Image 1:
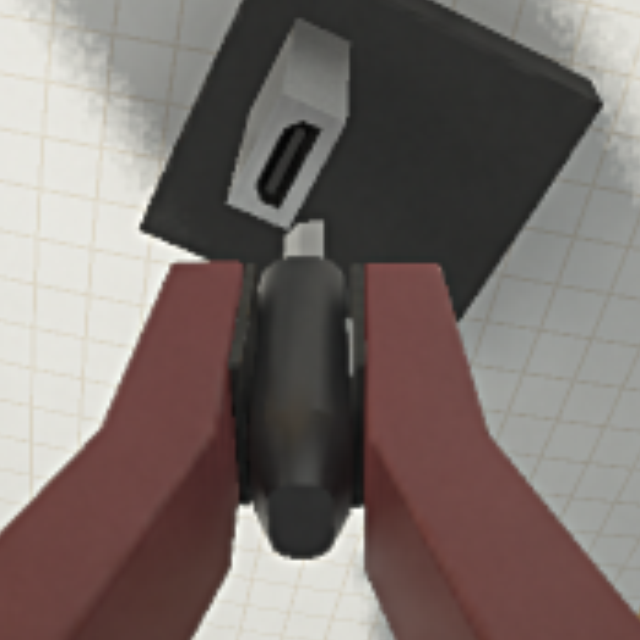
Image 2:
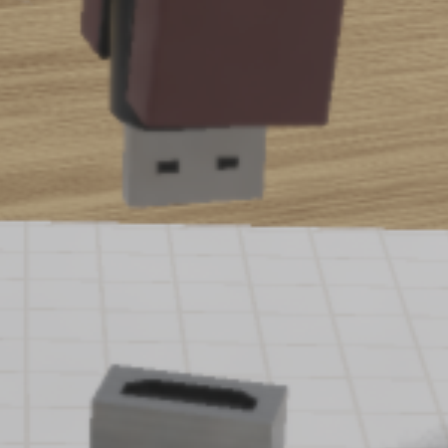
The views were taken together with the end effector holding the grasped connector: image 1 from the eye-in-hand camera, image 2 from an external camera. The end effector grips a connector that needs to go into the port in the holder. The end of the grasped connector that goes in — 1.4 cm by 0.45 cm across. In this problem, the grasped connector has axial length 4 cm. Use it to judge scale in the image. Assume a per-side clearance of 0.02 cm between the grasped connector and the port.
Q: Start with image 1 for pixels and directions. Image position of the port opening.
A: [284, 163]

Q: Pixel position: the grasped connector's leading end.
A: [305, 270]

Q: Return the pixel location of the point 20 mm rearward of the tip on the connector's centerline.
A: [303, 377]

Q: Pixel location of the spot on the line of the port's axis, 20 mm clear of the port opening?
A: [272, 236]

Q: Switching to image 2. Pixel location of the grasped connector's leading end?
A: [190, 195]

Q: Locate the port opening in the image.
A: [190, 393]

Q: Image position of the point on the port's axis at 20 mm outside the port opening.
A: [199, 216]

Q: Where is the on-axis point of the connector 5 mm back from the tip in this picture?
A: [192, 149]

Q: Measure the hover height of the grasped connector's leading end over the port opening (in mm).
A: 24.0 mm

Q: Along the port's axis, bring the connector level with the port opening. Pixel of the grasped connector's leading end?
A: [179, 411]

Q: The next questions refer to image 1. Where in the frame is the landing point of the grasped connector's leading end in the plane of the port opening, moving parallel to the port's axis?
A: [314, 178]

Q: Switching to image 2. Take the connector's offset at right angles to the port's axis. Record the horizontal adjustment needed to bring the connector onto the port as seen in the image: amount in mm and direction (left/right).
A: 1.1 mm right

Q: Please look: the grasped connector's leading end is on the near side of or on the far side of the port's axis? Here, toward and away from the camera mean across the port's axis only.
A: near side

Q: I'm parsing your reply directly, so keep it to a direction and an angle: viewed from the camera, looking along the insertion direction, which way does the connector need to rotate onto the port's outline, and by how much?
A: clockwise 26°

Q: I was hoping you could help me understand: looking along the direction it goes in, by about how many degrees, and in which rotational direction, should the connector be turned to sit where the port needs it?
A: 26° clockwise

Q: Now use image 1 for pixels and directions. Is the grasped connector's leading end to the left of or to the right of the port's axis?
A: right
